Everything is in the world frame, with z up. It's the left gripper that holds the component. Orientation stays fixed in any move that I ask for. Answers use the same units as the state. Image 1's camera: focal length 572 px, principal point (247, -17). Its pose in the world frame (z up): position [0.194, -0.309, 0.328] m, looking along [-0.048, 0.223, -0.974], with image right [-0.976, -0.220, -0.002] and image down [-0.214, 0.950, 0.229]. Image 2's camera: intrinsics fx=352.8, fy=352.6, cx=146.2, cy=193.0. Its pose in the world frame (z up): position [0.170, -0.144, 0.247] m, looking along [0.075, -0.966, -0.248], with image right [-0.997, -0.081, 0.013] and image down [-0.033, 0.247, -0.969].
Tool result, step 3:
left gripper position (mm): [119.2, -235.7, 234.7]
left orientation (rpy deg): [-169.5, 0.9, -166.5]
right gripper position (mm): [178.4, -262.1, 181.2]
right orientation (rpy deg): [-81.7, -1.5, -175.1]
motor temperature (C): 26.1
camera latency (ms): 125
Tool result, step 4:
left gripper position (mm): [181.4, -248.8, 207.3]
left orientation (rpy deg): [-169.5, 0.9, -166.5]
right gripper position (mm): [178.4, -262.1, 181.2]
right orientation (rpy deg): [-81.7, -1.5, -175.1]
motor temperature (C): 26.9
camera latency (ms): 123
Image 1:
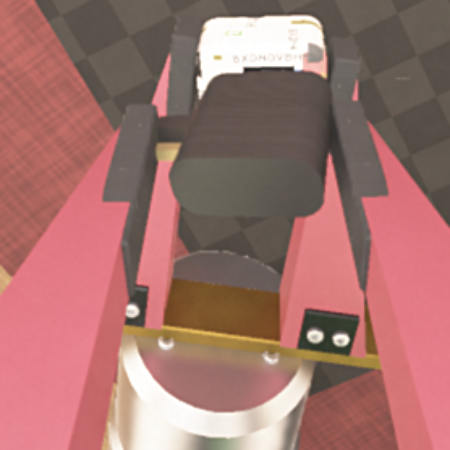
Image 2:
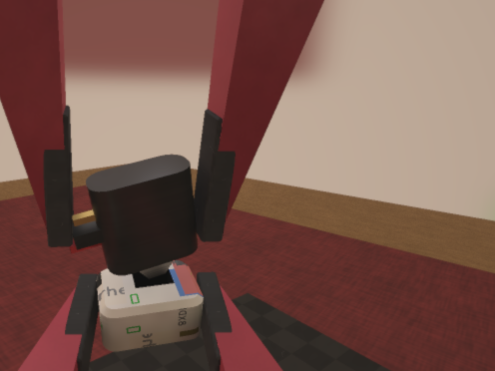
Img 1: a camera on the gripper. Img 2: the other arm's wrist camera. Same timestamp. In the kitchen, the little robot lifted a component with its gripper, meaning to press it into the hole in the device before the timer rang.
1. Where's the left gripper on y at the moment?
-248.8
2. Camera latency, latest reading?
123 ms
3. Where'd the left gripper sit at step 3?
[119.2, -235.7, 234.7]
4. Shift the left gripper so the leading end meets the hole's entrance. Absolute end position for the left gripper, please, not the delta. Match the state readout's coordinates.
[182.3, -247.1, 206.4]
